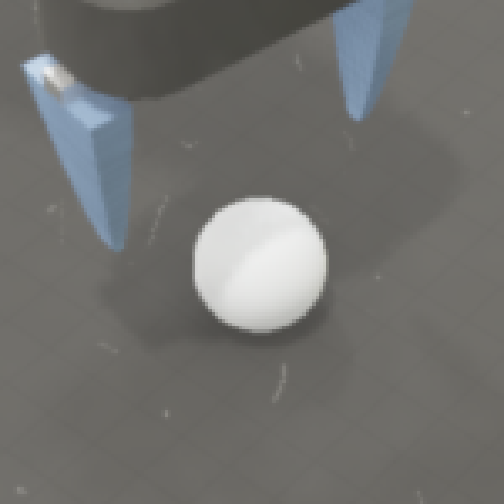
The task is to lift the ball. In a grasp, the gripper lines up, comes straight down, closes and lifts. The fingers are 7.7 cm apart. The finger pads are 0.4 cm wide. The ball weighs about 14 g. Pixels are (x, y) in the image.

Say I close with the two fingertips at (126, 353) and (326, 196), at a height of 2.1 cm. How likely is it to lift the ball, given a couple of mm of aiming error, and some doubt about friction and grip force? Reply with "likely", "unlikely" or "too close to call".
likely
